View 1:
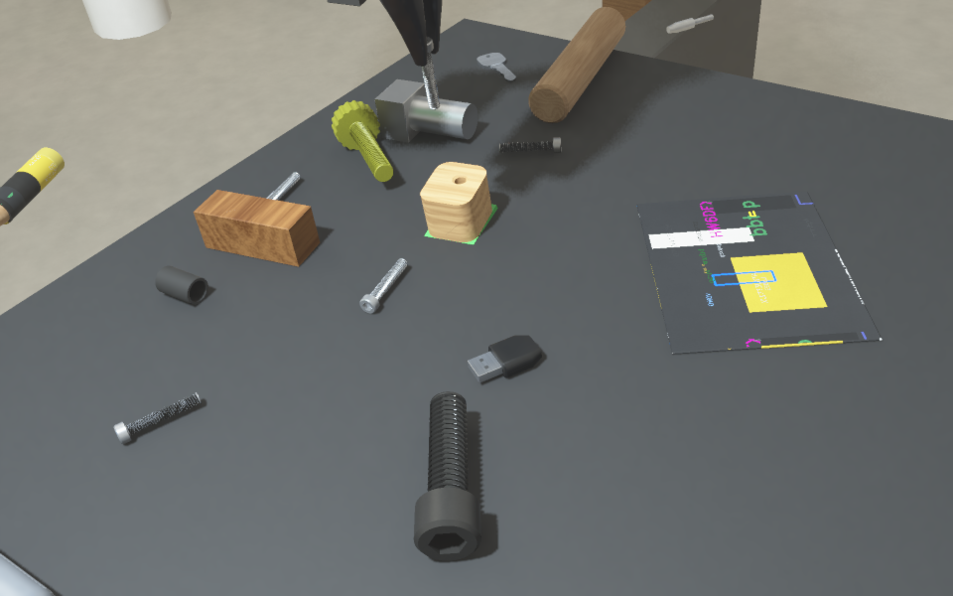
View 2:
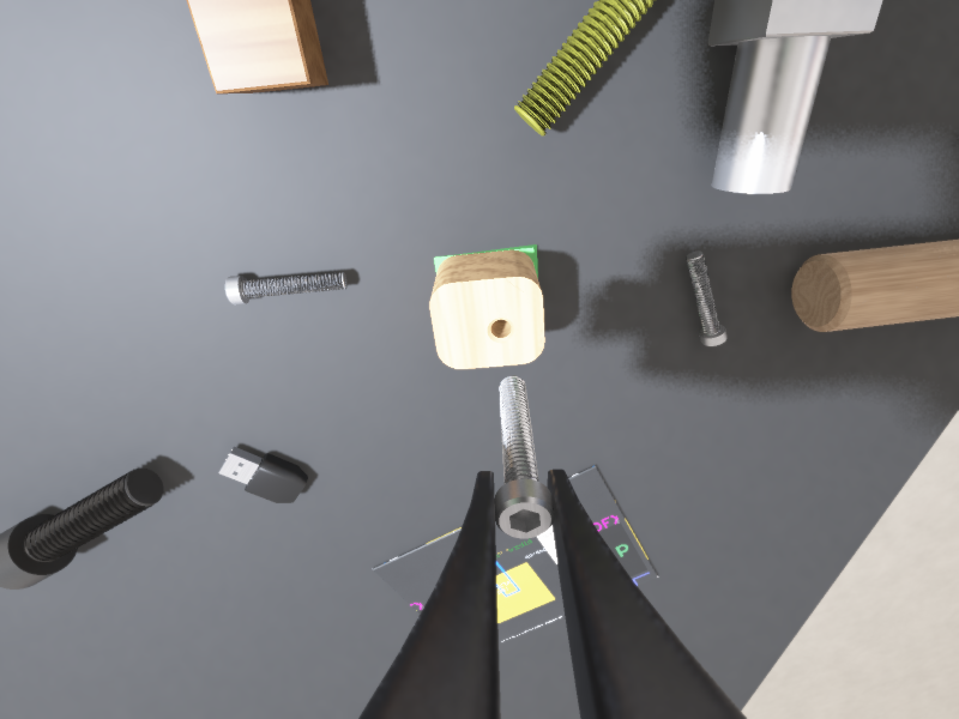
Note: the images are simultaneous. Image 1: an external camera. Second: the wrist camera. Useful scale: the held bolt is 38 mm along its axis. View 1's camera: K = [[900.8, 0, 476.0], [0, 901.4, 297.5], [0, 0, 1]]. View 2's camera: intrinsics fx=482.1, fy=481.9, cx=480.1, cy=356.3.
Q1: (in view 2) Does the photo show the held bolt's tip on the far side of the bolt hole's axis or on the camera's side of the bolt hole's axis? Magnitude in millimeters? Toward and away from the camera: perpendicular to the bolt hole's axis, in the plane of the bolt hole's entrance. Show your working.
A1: View 2: leading end at (512, 386), bolt hole at (501, 330)
View 1: leading end at (434, 106), bolt hole at (460, 179)
Let g be the gap along the axis, d the offset away from view 2's camera, and s the offset to the right in view 2
s ≈ 1.6 mm
In view 2 it looks 12.5 mm out along the axis: 0.44 g + 0.9 d - 0.01 s = 12.5
In view 1 it looks 38.3 mm out along the axis: 0.8 g - 0.3 d + 0.53 s = 38.3
Solving: g = 44.0 mm, d = -7.6 mm
Final answer: 7.6 mm to the camera's side
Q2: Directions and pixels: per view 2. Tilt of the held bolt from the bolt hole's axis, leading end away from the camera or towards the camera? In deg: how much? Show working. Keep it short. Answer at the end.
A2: If it were straight, the held bolt would be seen about 33° from end-on
It's seen about 34° from end-on
Its rear end leans 34 - 33 = 1° away from the camera, so its leading end points towards the camera
Final answer: 1° towards
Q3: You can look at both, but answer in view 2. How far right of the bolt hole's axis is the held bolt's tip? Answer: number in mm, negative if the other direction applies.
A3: 1.6
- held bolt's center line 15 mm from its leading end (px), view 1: (430, 81)
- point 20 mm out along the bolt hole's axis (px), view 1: (454, 149)
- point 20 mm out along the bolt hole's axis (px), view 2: (503, 362)
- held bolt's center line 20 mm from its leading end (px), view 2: (518, 445)
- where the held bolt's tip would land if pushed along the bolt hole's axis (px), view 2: (504, 306)
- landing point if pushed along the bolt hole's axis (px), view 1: (447, 175)
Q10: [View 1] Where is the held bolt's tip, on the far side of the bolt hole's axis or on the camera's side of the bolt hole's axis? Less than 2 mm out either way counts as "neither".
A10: far side
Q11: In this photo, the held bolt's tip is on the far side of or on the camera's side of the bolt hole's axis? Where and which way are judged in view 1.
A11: far side
